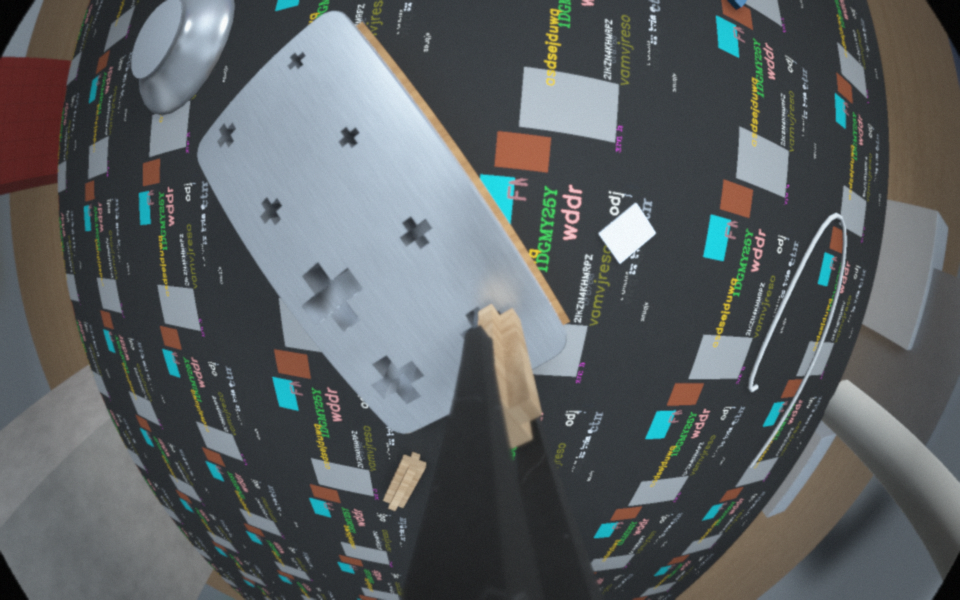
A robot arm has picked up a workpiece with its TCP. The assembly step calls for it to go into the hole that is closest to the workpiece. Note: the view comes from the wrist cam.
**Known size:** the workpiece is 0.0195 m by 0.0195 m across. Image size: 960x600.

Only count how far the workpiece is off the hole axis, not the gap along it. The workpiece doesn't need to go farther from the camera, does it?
Yes, it does.
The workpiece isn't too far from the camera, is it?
No, it isn't.
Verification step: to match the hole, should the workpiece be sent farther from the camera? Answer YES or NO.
YES
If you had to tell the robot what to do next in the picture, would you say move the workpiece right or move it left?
I'd say move it left.
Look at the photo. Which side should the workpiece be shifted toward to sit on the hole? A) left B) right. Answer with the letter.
A
